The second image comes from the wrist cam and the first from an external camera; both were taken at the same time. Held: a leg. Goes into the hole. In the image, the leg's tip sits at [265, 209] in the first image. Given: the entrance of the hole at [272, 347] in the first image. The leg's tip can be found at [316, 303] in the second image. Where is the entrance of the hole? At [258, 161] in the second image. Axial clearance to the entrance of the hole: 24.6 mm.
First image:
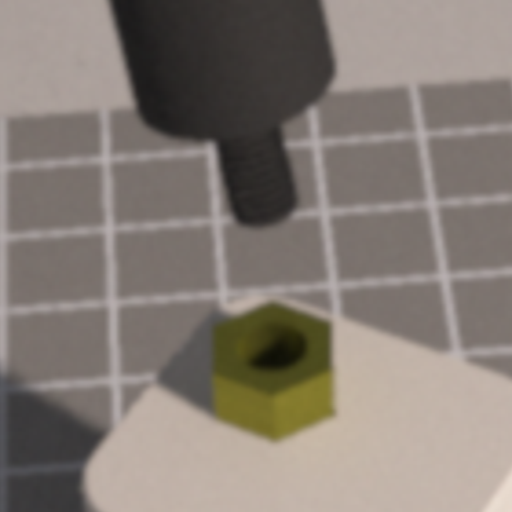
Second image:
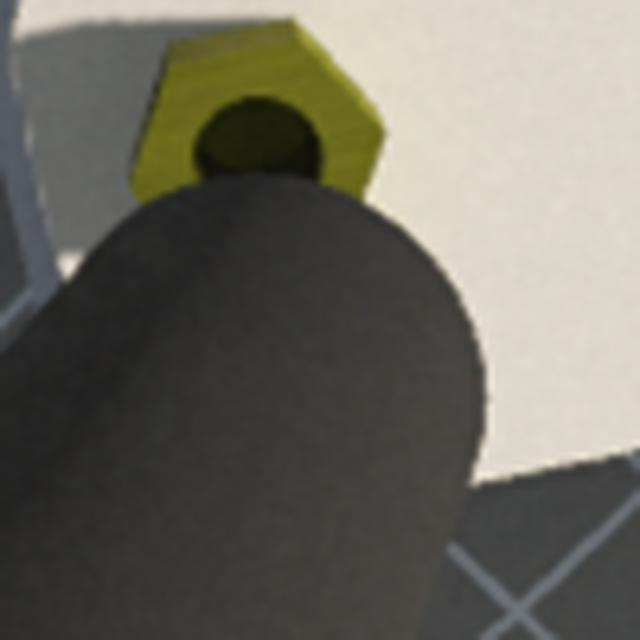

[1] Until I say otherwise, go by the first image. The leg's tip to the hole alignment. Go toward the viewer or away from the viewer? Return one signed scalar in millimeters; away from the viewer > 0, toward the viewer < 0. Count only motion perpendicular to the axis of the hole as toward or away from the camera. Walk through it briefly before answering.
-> The first image: leading end at [265, 209], hole at [272, 347]
The second image: leading end at [316, 303], hole at [258, 161]
Let g be the gap along the axis, d the offset away from the first image's camera, and s the offset to the right in the first image
s ≈ 0.1 mm
In the first image it looks 15.3 mm out along the axis: 0.72 g + 0.69 d = 15.3
In the second image it looks 8.2 mm out along the axis: 0.22 g - 0.79 d - 0.57 s = 8.2
Solving: g = 24.7 mm, d = -3.6 mm
Final answer: 3.6
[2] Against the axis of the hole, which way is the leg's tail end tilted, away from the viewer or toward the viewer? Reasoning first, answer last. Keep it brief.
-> If it were straight, the leg would be seen about 49° from end-on
It's seen about 57° from end-on
Its tail end leans 57 - 49 = 8° away from the viewer, so its leading end points toward the viewer
Final answer: away
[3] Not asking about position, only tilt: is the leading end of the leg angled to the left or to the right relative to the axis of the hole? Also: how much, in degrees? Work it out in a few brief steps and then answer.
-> Leading end at [265, 209]
20 mm back along its center line: [228, 55]
If it were straight, that would be at [257, 66]
The difference has a component of 28.4 px to the left
At about 9.38 px/mm, that's 28.4 / 9.38 = 3.0 mm
Its tail end leans asin(3.0 / 20) = 9° that way, so its leading end points to the right
Final answer: 9° right
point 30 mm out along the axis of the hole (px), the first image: [261, 152]
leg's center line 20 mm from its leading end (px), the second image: [251, 415]
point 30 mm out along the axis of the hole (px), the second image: [275, 286]
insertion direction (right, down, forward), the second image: [0.00, -0.34, 0.94]
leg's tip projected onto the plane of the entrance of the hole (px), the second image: [296, 199]
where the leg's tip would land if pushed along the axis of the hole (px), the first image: [274, 367]
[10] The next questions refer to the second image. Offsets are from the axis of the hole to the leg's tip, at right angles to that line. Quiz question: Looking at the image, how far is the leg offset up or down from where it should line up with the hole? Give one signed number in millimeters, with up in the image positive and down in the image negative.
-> -2.4 mm
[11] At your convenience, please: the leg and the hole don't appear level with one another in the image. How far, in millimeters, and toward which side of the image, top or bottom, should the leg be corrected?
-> Toward the top, 2.4 mm
